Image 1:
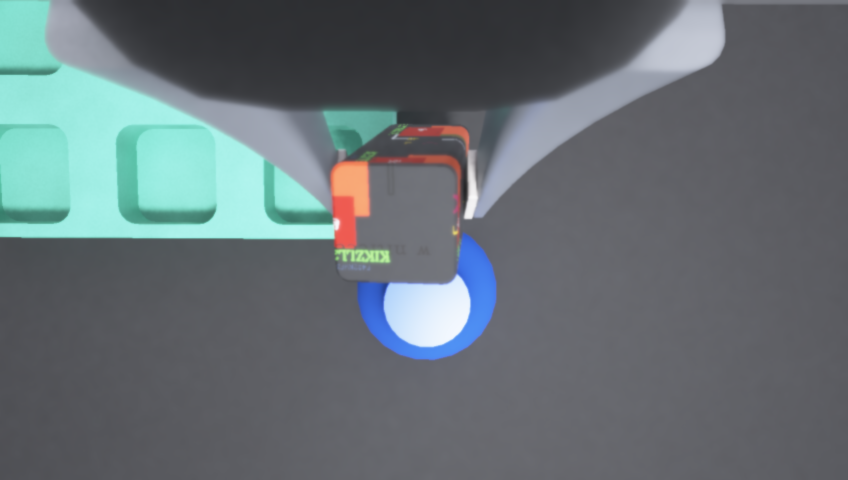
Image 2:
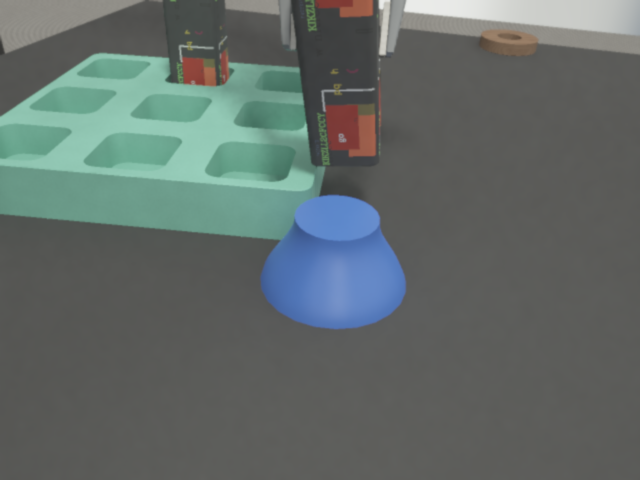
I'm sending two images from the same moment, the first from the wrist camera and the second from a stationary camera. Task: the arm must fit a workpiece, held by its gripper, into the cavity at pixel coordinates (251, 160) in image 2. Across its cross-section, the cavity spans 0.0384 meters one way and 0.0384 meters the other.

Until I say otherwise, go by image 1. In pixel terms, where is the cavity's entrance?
[313, 175]
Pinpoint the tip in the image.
[427, 166]
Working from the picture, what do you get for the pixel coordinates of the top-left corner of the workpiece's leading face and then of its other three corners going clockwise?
[387, 125], [467, 126], [466, 205], [389, 203]
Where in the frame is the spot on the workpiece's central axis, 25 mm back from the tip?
[419, 179]
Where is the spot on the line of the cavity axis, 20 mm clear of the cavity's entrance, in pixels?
[302, 174]
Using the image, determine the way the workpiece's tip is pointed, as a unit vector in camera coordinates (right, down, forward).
[0.11, -0.30, 0.95]
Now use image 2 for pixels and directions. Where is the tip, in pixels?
[346, 146]
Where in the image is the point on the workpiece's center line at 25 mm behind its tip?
[343, 99]
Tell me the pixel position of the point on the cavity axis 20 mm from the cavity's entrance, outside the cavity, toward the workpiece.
[250, 120]
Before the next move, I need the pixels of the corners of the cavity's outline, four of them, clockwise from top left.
[221, 140], [297, 146], [285, 183], [200, 175]
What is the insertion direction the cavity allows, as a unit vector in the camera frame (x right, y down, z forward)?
[-0.04, 0.83, 0.56]
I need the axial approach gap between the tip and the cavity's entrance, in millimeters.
9.6
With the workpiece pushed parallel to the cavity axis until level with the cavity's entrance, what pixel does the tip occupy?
[345, 165]
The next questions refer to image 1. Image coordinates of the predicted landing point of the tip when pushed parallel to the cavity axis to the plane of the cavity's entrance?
[427, 167]
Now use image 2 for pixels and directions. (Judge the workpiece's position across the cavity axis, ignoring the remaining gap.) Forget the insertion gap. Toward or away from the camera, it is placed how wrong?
Too much toward the camera
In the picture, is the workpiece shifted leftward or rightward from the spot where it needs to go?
It's shifted rightward.
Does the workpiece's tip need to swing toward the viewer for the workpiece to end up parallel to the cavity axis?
yes
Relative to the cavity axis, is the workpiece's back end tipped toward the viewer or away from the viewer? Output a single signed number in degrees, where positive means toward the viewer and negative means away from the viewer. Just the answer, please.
11.9
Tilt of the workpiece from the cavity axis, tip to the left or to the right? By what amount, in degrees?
7.5° right
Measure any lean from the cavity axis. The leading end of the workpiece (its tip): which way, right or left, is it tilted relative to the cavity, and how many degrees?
Right, 7.5°
